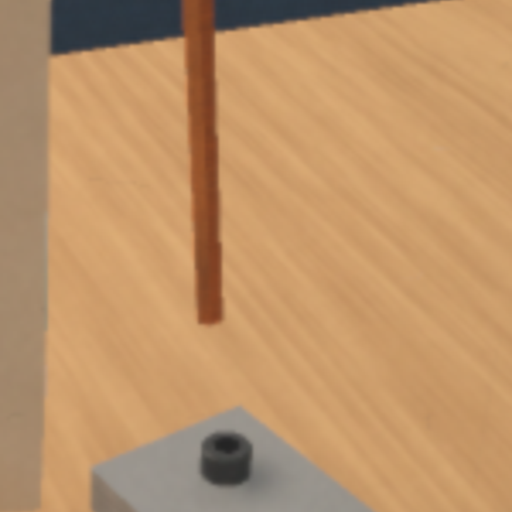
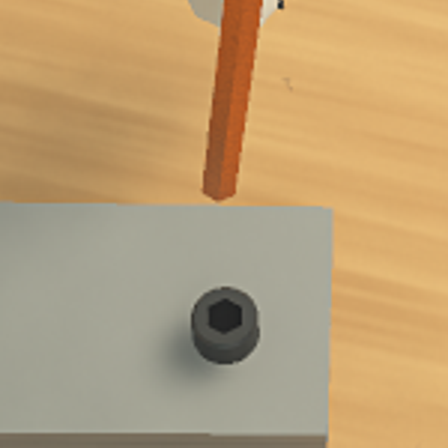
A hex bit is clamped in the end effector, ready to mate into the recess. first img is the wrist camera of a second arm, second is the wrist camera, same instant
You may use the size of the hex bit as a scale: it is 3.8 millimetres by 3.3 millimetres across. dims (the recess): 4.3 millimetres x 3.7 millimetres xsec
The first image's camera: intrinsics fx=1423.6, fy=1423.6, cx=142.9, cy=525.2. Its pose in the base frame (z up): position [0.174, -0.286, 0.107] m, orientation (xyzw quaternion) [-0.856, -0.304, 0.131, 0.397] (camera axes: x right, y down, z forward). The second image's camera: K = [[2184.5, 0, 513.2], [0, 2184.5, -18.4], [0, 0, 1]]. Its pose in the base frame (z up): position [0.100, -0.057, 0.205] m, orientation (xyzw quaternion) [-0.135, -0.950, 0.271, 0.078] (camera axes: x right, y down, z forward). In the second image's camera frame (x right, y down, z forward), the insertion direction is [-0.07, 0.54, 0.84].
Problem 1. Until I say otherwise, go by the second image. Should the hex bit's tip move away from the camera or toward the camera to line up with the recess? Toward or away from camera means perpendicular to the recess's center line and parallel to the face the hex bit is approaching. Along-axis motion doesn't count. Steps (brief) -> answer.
The second image: tip at [218, 186], recess at [224, 316]
The first image: tip at [209, 320], recess at [227, 444]
Let g be the gap along the axis, d the offset away from the second image's camera, and s the offset to the right in the second image
s ≈ 0.6 mm
In the second image it looks 12.9 mm out along the axis: 0.41 g + 0.91 d = 12.9
In the first image it looks 15.9 mm out along the axis: 0.8 g - 0.45 d + 0.41 s = 15.9
Solving: g = 22.0 mm, d = 4.3 mm
Final answer: toward
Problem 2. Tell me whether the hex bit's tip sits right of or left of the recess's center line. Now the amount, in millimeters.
0.6 mm right
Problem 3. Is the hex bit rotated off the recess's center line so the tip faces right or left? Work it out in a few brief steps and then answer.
Tip at [218, 186]
30 mm back along its center line: [239, 26]
If it were straight, that would be at [205, 32]
The difference has a component of 34.6 px right
At about 11.31 px/mm, that's 34.6 / 11.31 = 3.1 mm
Its top leans asin(3.1 / 30) = 6° that way, so its tip points left
Final answer: left
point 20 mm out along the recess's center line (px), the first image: [235, 323]
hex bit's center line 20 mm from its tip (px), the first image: [204, 173]
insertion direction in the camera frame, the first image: [-0.02, 0.76, 0.65]
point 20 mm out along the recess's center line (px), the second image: [217, 234]
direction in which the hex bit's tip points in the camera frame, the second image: [-0.17, 0.55, 0.81]
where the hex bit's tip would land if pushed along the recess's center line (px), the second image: [226, 279]
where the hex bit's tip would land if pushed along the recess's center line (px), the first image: [202, 455]
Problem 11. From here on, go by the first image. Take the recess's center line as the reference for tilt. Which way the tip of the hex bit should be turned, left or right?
It should be turned to the left.
